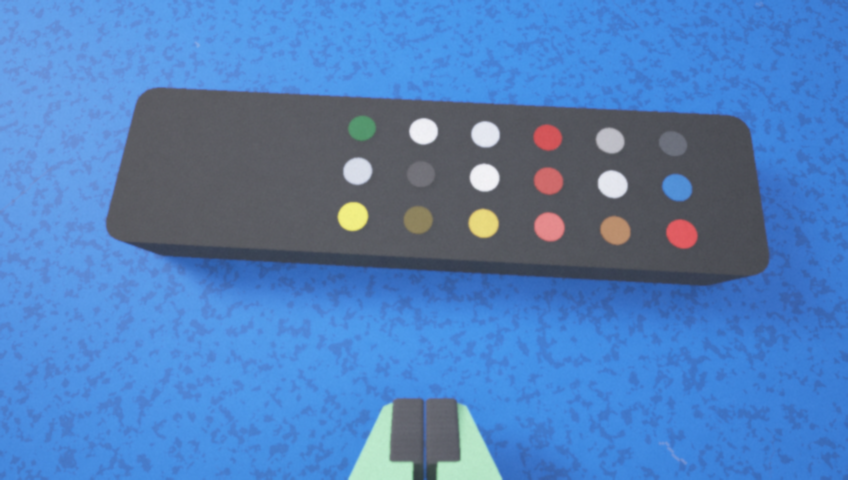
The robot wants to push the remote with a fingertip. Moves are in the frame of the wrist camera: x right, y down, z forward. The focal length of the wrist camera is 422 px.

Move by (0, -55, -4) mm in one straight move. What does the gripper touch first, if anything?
Nothing
